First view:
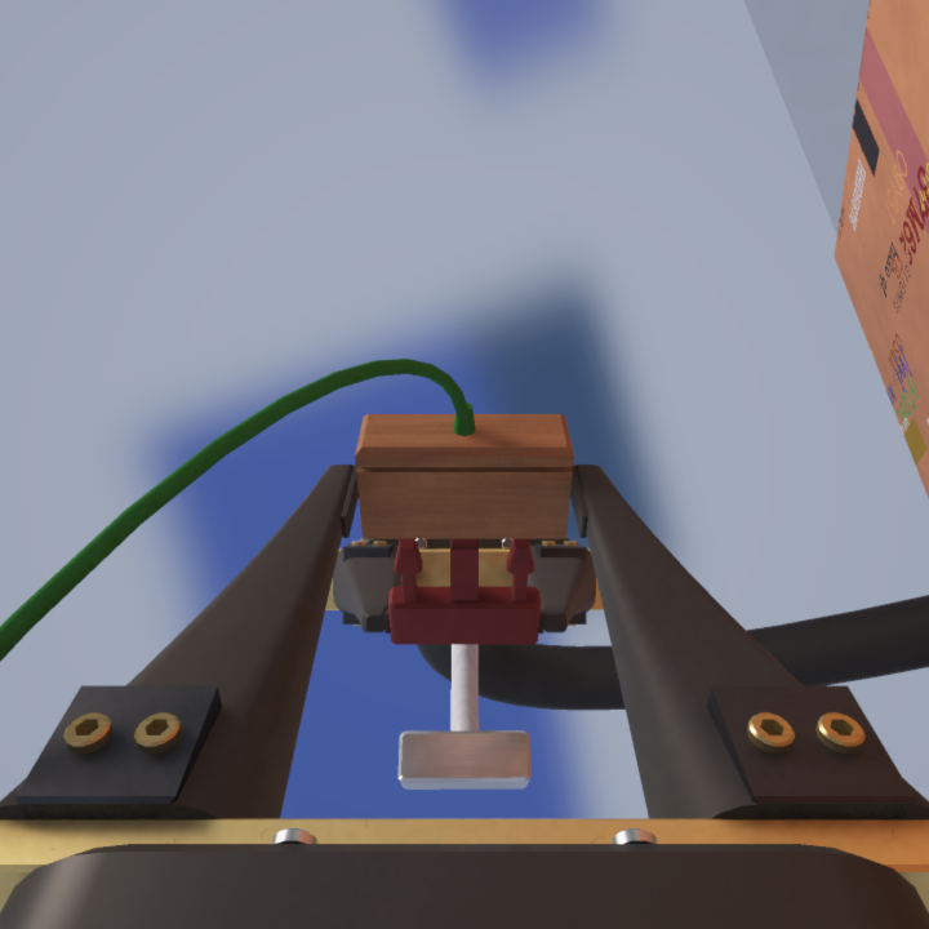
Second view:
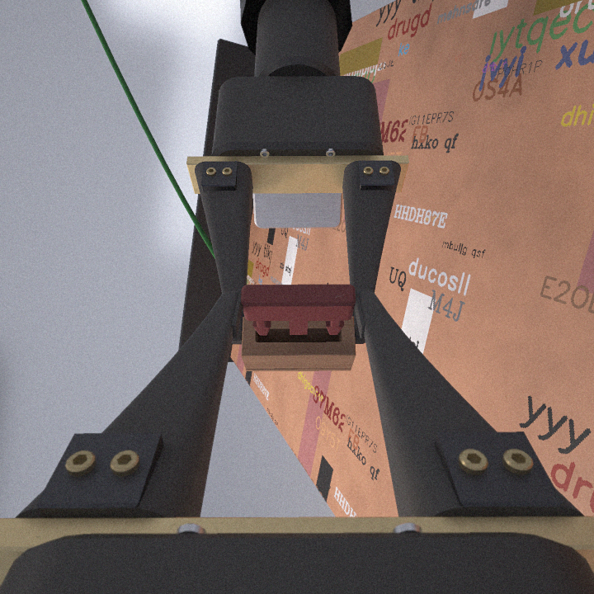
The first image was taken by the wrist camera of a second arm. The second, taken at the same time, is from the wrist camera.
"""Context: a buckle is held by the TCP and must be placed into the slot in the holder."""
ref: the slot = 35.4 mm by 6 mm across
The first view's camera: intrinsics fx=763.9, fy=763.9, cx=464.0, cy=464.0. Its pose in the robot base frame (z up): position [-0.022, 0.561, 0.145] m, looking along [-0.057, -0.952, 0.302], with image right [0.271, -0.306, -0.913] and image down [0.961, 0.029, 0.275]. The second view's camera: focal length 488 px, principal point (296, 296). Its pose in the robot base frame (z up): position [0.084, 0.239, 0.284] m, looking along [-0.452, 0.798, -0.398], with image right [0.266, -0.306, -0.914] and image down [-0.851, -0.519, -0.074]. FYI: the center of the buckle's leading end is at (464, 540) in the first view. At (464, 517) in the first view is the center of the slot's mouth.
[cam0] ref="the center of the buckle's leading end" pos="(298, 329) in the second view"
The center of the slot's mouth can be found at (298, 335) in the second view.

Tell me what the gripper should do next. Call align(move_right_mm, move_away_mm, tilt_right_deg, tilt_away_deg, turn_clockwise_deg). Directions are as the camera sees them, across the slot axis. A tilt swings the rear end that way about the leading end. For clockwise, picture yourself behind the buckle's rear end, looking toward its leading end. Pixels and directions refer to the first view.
align(0.0, 0.0, 0, 0, 0)
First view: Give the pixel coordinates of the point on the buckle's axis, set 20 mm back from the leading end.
(464, 601)
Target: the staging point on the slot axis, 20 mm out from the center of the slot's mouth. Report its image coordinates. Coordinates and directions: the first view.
(464, 580)
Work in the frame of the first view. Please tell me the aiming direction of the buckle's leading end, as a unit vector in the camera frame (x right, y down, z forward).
[0.00, -0.83, -0.55]
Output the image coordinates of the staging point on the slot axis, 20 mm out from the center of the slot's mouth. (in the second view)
(298, 316)
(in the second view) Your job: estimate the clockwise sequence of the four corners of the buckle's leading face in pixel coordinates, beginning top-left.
(259, 323), (337, 322), (338, 335), (258, 335)
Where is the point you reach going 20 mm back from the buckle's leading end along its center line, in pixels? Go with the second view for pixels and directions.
(298, 308)
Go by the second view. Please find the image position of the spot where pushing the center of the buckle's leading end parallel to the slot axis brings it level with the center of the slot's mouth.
(298, 335)
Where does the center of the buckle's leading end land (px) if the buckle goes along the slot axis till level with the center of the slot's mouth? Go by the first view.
(464, 517)
